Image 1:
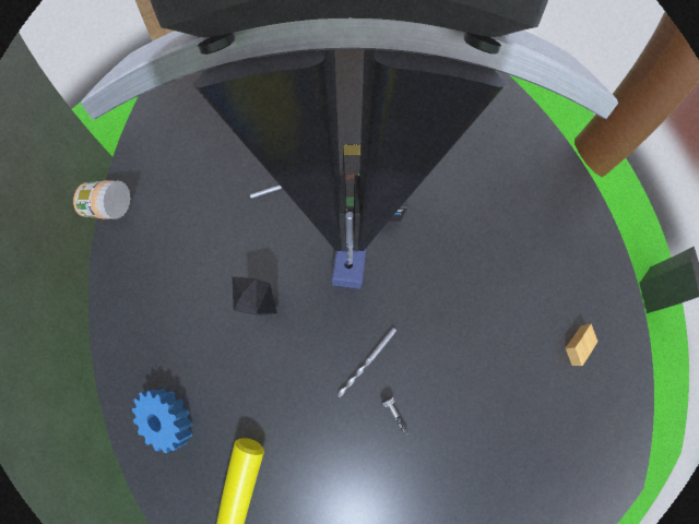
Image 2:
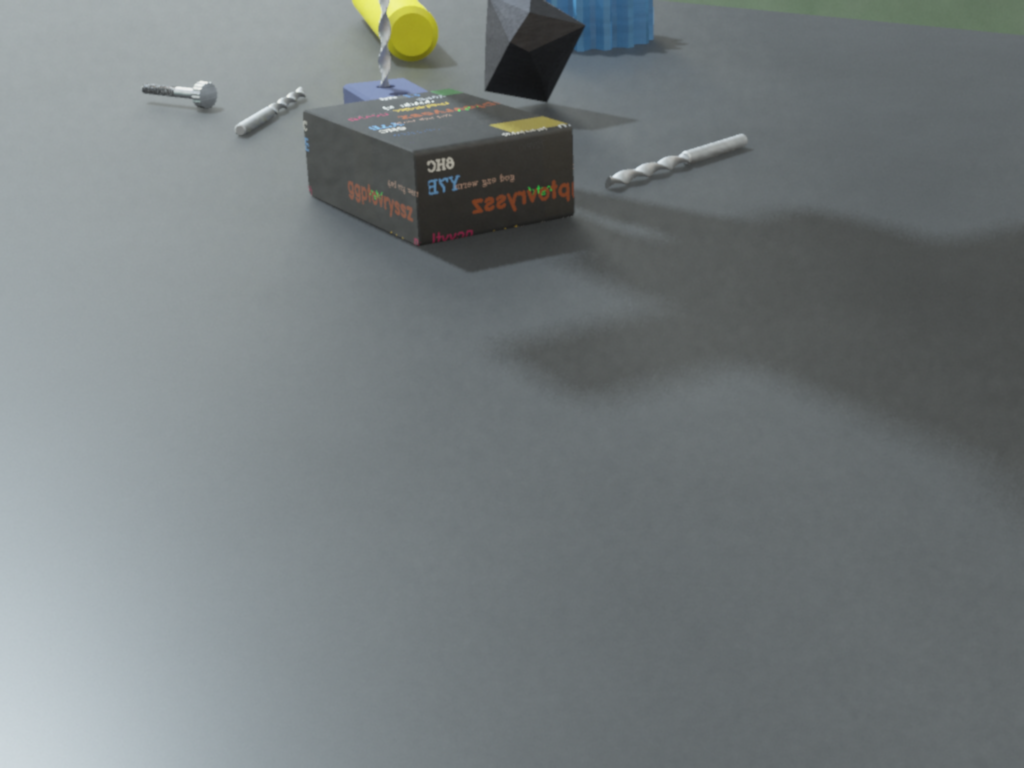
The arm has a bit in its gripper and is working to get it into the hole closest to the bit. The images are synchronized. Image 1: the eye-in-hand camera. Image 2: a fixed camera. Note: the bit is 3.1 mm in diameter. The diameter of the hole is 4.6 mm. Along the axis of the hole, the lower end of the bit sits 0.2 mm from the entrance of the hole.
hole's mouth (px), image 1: [348, 264]
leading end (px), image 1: [349, 263]
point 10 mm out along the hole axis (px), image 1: [349, 258]
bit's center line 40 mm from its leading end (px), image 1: [349, 227]
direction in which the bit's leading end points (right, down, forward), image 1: [0.00, 0.36, 0.93]
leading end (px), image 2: [384, 86]
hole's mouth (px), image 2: [385, 86]
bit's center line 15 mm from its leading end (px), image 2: [384, 23]
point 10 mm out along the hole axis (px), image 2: [383, 44]
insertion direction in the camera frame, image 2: [0.04, 0.93, 0.36]
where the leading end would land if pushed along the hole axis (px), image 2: [384, 87]
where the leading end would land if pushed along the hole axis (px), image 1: [349, 263]
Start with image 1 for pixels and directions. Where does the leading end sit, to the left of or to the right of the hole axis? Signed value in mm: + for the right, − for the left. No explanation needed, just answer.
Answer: 0
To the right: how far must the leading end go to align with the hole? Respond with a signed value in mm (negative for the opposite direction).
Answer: 0
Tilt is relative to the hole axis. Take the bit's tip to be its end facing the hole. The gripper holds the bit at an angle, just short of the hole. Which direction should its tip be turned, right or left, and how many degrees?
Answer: Left, 3 degrees
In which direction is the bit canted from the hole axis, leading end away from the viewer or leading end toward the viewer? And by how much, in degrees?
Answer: toward, 2°
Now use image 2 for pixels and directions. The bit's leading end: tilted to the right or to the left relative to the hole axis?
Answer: left
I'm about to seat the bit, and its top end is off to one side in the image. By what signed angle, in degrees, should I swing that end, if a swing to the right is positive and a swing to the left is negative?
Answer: -3°
